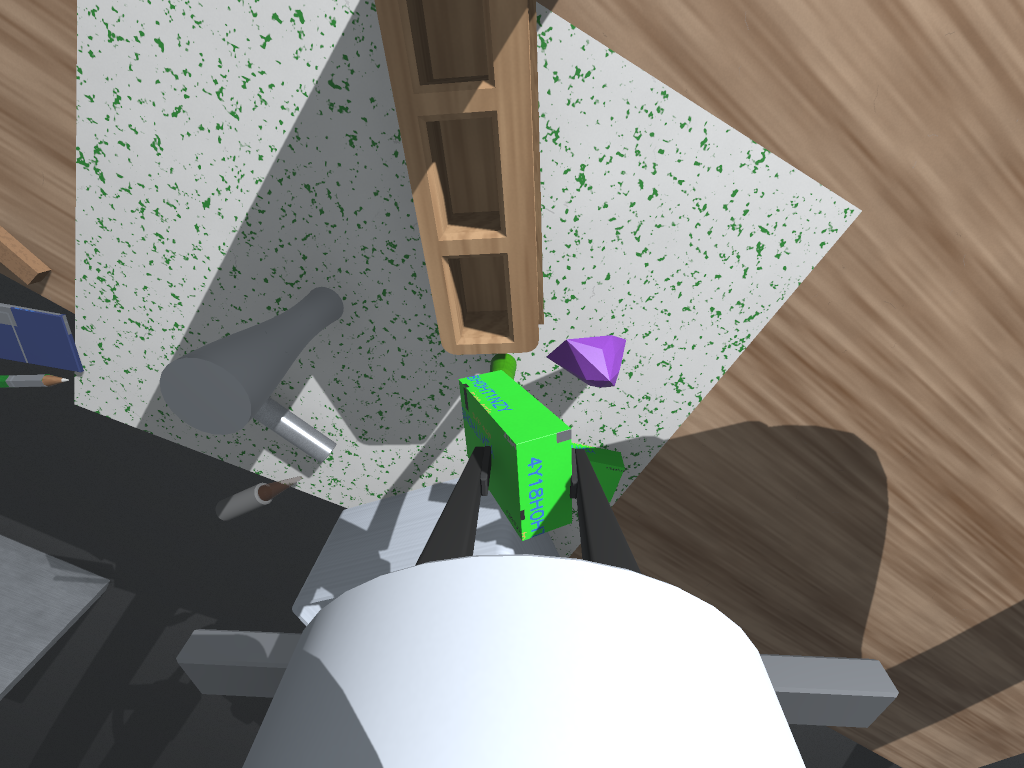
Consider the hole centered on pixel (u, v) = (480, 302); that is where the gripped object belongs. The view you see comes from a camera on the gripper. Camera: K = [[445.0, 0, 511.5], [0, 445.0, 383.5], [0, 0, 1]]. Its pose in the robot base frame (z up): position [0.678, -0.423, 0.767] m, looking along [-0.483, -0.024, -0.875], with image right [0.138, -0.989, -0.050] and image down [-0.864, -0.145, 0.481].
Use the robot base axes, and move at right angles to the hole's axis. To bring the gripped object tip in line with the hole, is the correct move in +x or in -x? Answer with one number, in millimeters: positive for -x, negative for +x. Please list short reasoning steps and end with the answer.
Move right ≈ -8.4 mm, along [-0.04, -1.00, -0.04]
Move away from the camera ≈ -18.6 mm, along [-0.99, 0.05, -0.16]
x: -8.4 × -0.04 + -18.6 × -0.99 = 18.8 mm
Final answer: -18.8

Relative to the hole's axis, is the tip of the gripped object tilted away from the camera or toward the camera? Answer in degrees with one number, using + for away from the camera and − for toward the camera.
21

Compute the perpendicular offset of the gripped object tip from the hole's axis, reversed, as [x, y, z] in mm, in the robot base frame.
[18.6, 7.6, 3.3]

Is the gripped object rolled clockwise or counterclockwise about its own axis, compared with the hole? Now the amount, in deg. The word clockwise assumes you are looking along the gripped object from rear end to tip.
3° clockwise

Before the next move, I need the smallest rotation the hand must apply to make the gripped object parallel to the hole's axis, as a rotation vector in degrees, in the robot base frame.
[-23, -18, -4]

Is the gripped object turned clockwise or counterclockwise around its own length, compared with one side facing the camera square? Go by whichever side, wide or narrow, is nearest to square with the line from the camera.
Clockwise

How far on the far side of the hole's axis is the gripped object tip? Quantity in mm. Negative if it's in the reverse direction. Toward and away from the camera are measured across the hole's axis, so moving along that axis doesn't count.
18.6

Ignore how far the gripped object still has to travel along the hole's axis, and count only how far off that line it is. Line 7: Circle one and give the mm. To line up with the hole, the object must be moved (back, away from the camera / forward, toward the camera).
Forward, toward the camera, 18.6 mm

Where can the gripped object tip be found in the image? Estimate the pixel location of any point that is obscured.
(484, 414)

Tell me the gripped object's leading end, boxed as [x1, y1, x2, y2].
[458, 369, 507, 456]

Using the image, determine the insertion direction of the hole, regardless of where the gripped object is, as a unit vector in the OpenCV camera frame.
[0.04, -0.62, 0.78]

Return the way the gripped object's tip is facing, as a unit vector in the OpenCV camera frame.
[-0.40, -0.35, 0.85]

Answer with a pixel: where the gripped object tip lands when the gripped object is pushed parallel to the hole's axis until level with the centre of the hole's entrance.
(493, 342)

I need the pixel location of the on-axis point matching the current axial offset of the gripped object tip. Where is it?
(466, 369)

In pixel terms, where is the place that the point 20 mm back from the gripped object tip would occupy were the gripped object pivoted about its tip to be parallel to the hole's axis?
(478, 455)
